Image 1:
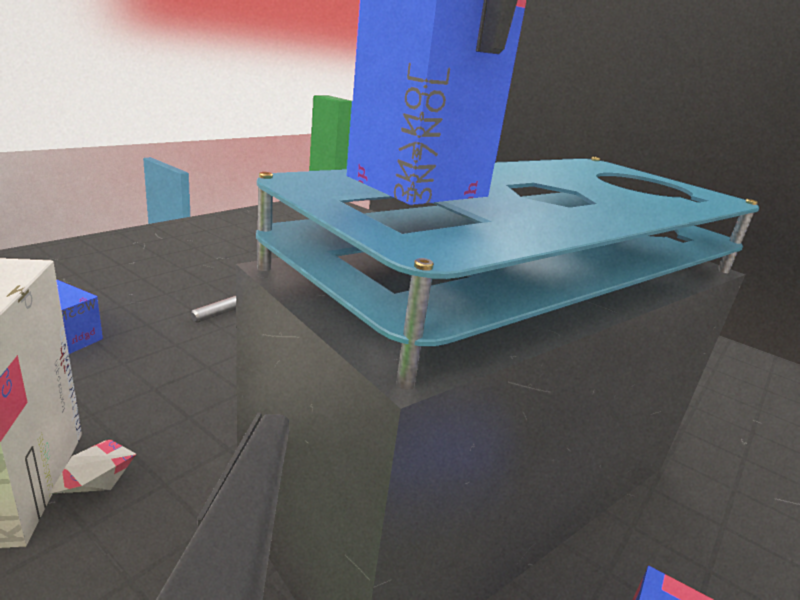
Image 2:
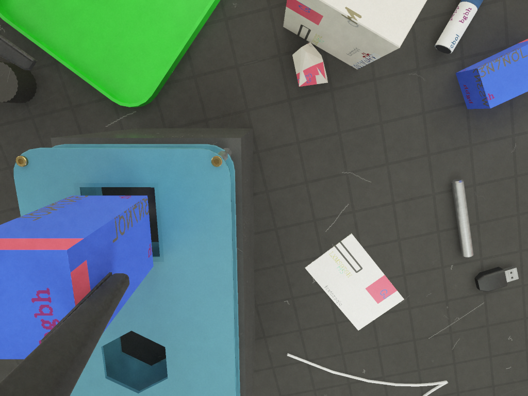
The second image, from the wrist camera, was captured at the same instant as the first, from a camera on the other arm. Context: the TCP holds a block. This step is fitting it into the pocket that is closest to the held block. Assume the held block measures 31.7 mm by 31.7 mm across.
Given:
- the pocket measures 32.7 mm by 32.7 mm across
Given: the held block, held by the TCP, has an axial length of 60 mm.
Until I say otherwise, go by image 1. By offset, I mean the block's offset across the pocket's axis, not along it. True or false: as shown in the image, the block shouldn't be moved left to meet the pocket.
False

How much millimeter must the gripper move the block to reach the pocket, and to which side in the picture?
1.0 mm to the left

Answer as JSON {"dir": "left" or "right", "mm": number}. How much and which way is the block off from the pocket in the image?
{"dir": "right", "mm": 1.0}

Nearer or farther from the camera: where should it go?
nearer
